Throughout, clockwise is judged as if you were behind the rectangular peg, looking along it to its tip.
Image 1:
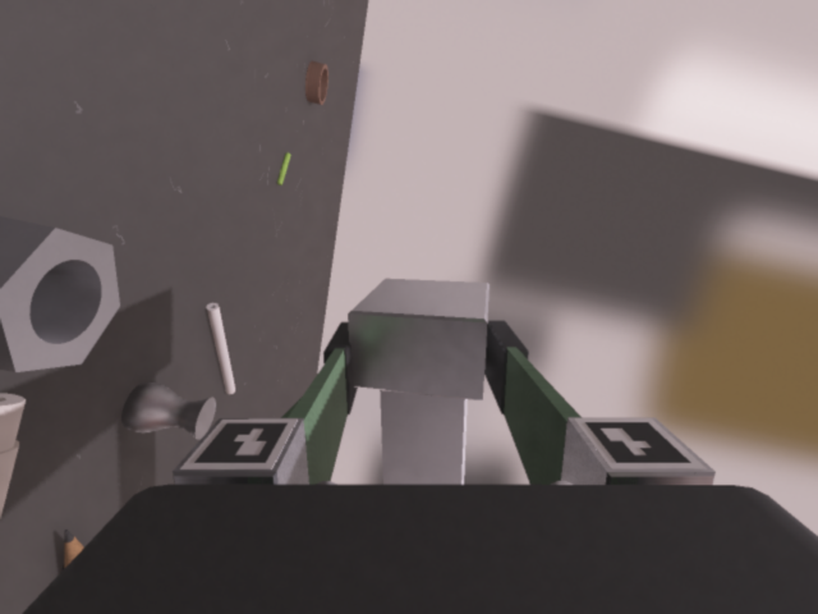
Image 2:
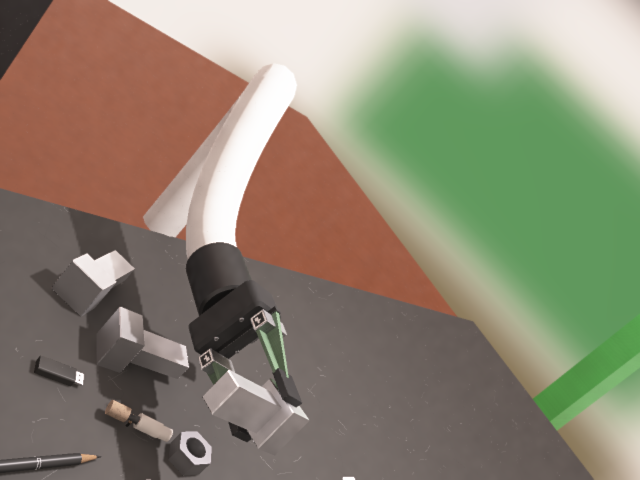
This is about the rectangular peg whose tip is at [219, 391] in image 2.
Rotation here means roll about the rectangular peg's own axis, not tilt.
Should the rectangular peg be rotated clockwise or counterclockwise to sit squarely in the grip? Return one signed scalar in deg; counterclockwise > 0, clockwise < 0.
12
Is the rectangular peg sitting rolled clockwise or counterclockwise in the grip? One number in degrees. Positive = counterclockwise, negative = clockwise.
-12
